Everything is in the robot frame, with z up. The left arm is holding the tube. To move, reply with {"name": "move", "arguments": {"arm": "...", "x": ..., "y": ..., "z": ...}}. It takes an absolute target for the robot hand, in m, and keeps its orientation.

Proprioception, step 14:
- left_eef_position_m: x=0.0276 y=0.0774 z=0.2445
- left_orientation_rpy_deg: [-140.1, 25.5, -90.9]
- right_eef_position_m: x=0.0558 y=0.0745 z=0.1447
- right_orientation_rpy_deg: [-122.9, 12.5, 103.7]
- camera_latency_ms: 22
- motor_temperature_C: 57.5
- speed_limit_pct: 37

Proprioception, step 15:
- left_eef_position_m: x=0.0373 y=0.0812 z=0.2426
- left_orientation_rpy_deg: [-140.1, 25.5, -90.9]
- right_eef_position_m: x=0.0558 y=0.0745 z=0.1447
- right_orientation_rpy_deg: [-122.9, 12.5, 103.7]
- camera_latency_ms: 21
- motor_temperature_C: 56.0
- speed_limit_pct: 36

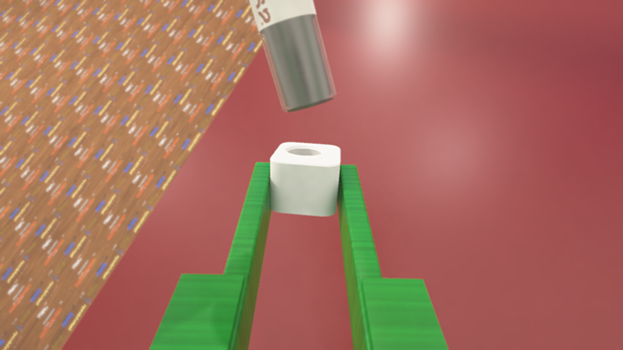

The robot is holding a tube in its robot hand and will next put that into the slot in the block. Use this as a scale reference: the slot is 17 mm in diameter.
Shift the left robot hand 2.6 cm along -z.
{"name": "move", "arguments": {"arm": "left", "x": 0.0373, "y": 0.0812, "z": 0.2166}}
